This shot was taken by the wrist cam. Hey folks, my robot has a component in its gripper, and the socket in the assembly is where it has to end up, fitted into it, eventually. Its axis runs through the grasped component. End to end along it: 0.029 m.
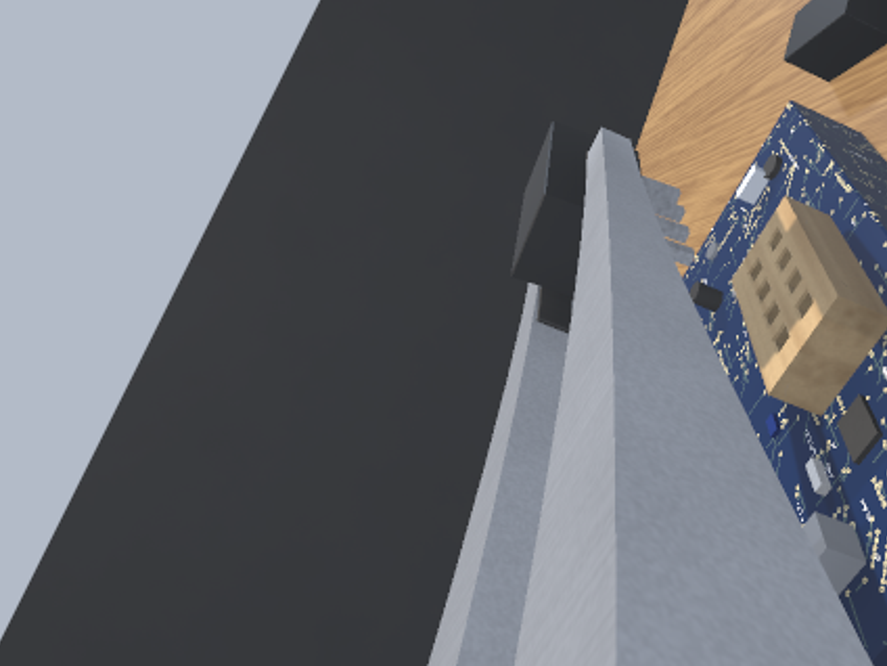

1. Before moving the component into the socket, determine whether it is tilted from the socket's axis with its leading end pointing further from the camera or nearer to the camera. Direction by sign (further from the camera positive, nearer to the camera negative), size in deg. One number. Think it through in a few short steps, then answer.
Leading end at (675, 242)
20 mm back along its center line: (577, 207)
If it were straight, that would be at (580, 201)
The difference has a component of 0.6 px further from the camera
At about 0.98 px/mm, that's 0.6 / 0.98 = 0.6 mm
Its back end leans asin(0.6 / 20) = 2° that way, so its leading end points nearer to the camera
Answer: -2
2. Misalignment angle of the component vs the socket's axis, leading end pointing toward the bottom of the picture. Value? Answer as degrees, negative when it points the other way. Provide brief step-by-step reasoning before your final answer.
Leading end at (675, 242)
20 mm back along its center line: (577, 207)
If it were straight, that would be at (580, 201)
The difference has a component of 7.1 px toward the bottom of the picture
At about 5.36 px/mm, that's 7.1 / 5.36 = 1.3 mm
Its back end leans asin(1.3 / 20) = 4° that way, so its leading end points toward the top of the picture
Answer: -4
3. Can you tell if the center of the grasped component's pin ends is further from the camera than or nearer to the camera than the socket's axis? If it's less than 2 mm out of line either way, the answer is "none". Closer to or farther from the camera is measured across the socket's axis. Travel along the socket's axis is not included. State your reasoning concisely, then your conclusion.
Leading end at (675, 242), socket at (777, 286)
Gap along the axis ≈ 22.2 mm
Pushed straight in, it lands at (776, 284)
Its miss has a component of 1.3 px further from the camera
Scale that way ≈ 2.28 px/mm
Offset = 1.3 / 2.28 = 0.6 mm
Answer: none
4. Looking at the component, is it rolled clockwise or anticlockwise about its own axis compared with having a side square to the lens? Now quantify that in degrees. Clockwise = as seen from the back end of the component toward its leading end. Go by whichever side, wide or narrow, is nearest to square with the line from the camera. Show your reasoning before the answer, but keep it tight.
Across its leading end, its midline runs from (664, 263) to (686, 219)
Square to the camera, that would run from (666, 267) to (684, 216)
So it's rolled about 26° clockwise
Answer: clockwise, 26°
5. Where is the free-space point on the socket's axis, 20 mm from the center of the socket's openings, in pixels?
(686, 247)
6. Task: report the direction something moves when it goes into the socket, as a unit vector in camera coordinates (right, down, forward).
[0.91, 0.39, 0.16]
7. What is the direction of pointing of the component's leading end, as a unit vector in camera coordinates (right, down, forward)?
[0.94, 0.33, 0.13]
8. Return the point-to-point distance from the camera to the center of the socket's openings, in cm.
16.3 cm
